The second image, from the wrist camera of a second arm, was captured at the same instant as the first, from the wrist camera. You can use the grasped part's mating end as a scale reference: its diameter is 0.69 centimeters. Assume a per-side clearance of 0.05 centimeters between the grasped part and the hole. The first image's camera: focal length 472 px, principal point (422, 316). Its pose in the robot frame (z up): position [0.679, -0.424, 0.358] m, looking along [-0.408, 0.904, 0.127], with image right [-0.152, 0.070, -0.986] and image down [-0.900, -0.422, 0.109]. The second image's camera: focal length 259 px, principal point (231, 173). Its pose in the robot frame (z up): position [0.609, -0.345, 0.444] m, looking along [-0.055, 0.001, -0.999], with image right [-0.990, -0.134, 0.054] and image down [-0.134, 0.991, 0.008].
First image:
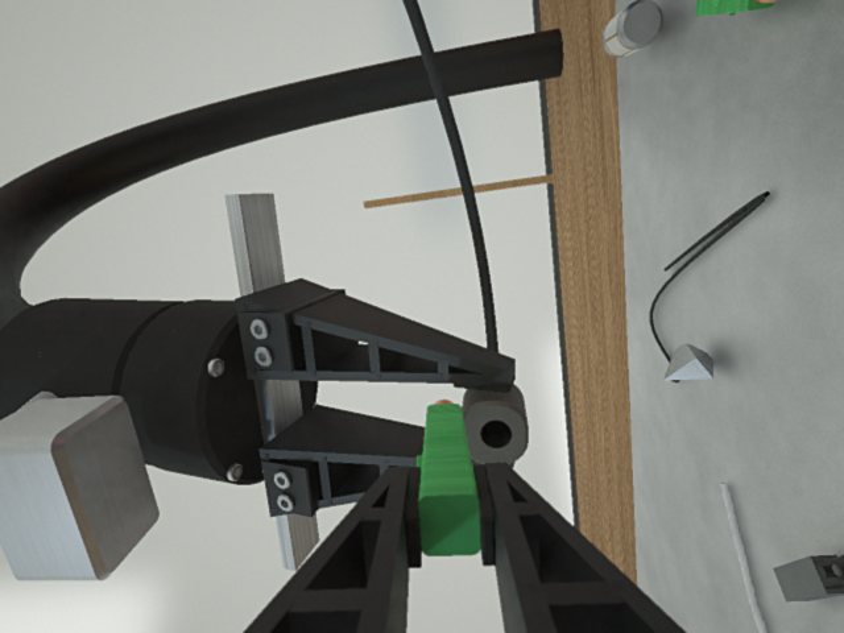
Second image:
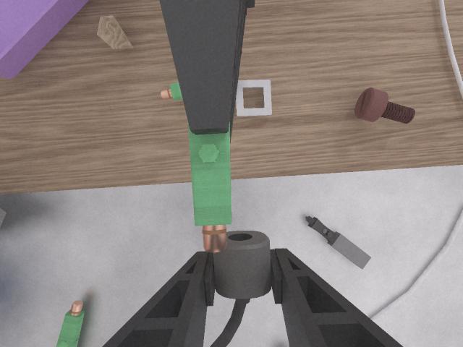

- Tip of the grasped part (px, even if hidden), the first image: (444, 409)
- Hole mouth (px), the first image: (496, 434)
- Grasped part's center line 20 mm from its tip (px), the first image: (446, 449)
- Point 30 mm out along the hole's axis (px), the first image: (497, 508)
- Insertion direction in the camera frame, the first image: [0.14, -0.26, 0.96]
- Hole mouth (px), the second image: (240, 236)
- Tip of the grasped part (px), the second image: (215, 250)
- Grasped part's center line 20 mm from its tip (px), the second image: (212, 179)
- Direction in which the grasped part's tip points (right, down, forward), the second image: [0.05, 1.00, -0.06]
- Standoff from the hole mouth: 0 mm
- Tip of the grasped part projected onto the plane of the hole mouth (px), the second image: (215, 251)
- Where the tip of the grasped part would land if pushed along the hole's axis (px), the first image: (444, 408)

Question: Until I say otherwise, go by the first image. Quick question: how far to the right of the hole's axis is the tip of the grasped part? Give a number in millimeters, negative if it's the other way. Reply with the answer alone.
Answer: -14

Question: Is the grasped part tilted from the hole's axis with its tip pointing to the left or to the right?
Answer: Left

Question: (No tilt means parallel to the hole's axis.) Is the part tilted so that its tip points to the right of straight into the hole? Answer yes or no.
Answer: no

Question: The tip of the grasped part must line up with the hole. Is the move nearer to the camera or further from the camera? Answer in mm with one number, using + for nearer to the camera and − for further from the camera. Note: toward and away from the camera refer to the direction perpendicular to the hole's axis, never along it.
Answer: -6

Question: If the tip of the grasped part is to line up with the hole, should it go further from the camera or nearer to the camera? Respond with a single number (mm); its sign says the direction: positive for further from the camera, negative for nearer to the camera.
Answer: 6

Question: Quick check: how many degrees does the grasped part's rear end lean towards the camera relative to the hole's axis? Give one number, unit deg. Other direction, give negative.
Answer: 1.1

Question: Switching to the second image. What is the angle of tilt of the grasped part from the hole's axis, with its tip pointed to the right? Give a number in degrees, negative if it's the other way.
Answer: 0.0

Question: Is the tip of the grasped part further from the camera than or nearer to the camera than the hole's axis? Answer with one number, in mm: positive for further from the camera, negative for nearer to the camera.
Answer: -13

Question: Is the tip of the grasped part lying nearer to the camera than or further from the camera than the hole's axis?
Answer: Nearer
